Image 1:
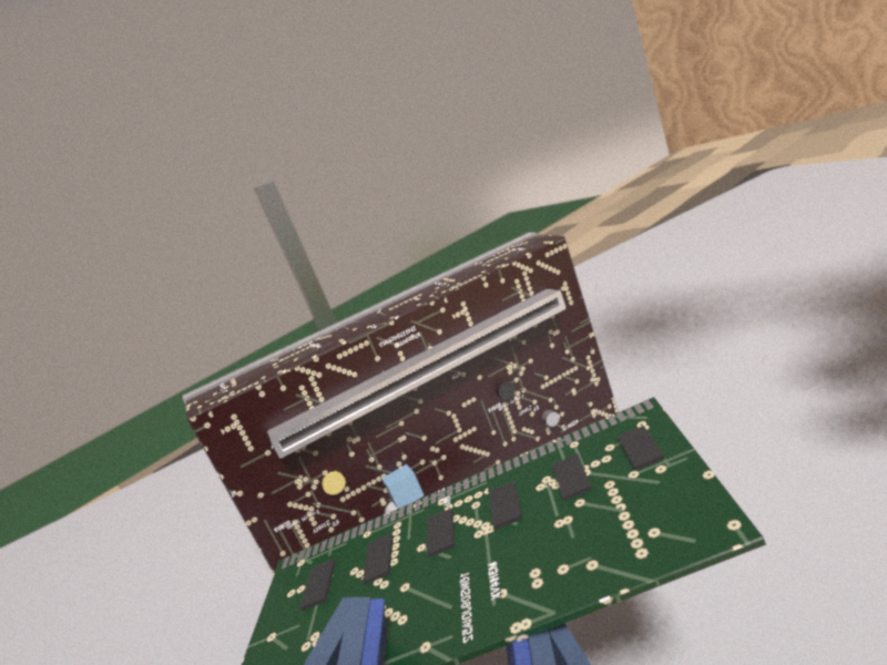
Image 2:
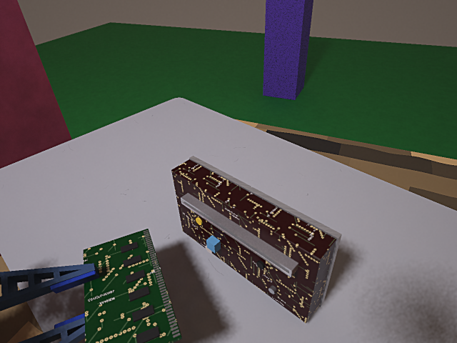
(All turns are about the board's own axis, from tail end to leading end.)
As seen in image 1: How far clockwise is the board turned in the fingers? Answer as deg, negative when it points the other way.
-26
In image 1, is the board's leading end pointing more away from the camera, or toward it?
away
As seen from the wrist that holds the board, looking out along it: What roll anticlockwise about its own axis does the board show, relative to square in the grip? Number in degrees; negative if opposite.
26
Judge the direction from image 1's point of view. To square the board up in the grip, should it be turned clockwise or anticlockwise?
clockwise
